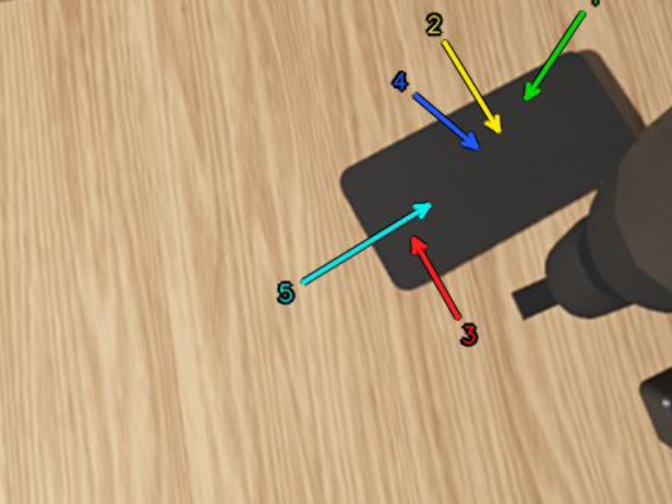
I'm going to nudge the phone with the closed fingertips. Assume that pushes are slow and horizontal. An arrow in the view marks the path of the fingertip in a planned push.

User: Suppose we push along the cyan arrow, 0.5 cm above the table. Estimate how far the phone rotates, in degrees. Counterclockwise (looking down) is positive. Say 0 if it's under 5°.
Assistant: 0
